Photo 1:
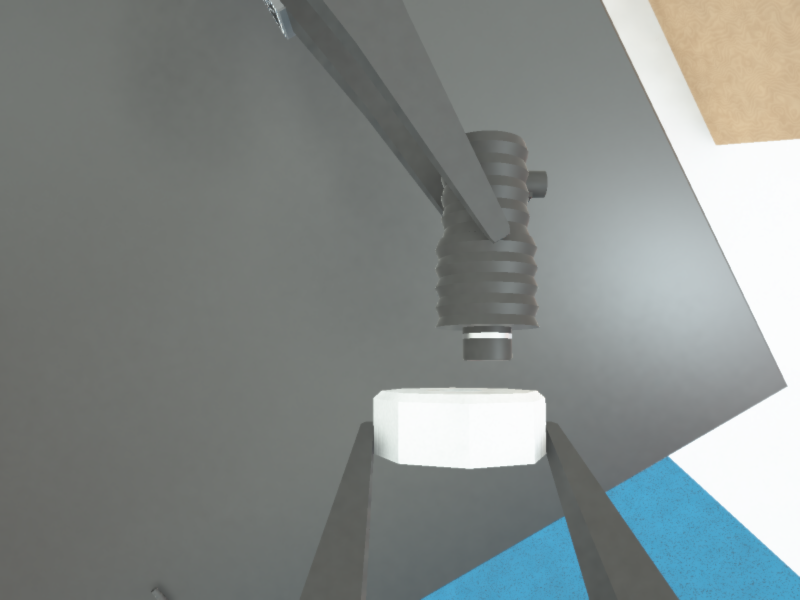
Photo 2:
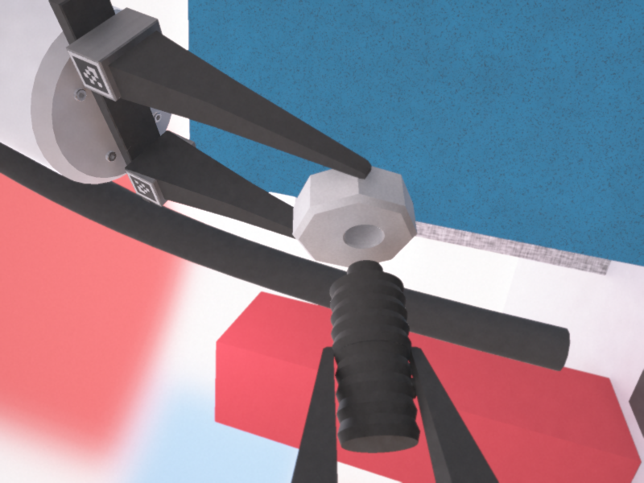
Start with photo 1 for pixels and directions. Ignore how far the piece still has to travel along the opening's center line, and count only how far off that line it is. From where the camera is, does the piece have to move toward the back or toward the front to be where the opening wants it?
front
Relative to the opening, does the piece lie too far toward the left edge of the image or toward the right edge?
It lies too far toward the right edge.
